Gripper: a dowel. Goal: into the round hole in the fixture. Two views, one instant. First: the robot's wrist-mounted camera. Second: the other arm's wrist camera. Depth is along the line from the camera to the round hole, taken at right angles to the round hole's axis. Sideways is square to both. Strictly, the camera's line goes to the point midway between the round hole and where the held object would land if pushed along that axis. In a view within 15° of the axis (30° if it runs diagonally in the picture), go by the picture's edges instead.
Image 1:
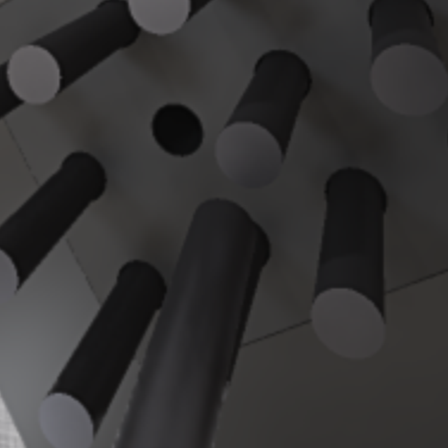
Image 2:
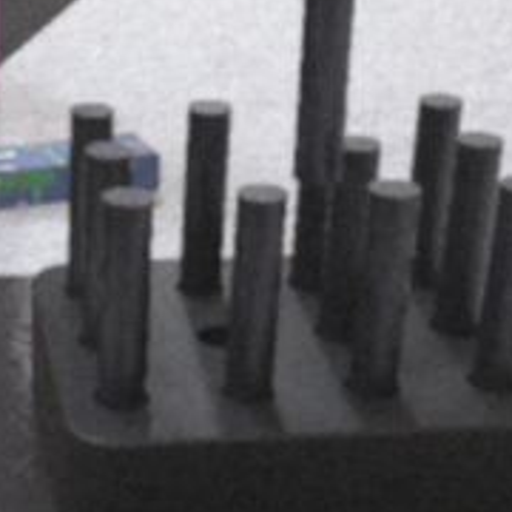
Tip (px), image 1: x=223, y=228
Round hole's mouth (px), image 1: x=177, y=129
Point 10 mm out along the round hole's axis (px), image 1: x=162, y=149
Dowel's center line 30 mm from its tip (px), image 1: x=172, y=414
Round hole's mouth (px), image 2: x=222, y=336
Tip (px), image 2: x=316, y=175
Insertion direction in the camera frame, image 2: [0.00, 0.88, 0.47]
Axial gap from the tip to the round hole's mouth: 34 mm
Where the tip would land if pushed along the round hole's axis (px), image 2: x=300, y=351
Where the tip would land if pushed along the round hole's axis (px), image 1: x=260, y=139
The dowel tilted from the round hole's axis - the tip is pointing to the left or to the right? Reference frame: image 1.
Left
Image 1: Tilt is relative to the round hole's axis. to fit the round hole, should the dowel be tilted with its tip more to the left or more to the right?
right
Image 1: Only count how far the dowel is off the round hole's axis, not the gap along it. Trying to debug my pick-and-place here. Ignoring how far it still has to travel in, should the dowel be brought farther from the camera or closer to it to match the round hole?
Farther
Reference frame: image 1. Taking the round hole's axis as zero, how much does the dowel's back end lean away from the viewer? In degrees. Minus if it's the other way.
+6
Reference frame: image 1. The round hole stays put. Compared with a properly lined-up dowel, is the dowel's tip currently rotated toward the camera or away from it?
The tip is rotated 6° toward the camera.
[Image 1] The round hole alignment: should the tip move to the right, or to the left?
Left
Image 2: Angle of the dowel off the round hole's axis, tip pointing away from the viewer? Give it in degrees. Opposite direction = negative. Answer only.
+8
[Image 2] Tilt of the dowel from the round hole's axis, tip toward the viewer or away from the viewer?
Away
